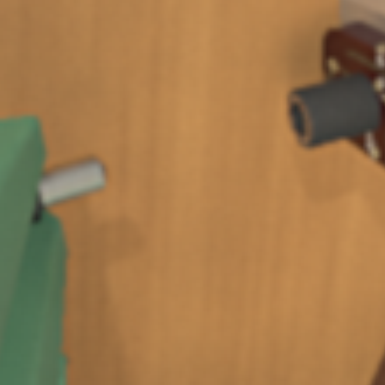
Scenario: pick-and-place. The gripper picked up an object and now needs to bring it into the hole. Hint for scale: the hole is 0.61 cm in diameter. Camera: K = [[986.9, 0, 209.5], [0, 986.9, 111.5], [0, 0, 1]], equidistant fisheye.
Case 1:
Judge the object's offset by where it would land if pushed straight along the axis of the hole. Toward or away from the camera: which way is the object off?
Toward the camera
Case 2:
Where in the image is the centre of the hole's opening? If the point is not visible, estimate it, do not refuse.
(298, 119)
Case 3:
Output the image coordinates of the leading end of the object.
(102, 170)
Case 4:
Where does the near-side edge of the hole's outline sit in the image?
(305, 118)
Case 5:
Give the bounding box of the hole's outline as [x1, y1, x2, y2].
[290, 101, 307, 138]
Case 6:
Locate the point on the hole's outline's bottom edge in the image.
(303, 138)
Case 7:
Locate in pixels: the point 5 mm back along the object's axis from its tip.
(70, 180)
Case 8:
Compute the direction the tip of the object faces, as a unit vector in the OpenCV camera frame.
[0.89, -0.27, 0.37]
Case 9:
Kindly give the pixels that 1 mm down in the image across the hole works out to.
6.3
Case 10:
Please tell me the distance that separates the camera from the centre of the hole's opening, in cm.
15.6 cm
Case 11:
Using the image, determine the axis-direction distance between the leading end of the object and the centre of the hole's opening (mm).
33.2 mm
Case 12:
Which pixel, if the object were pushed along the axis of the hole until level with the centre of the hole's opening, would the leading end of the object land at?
(310, 115)
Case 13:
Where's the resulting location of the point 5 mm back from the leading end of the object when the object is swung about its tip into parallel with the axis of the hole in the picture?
(69, 179)
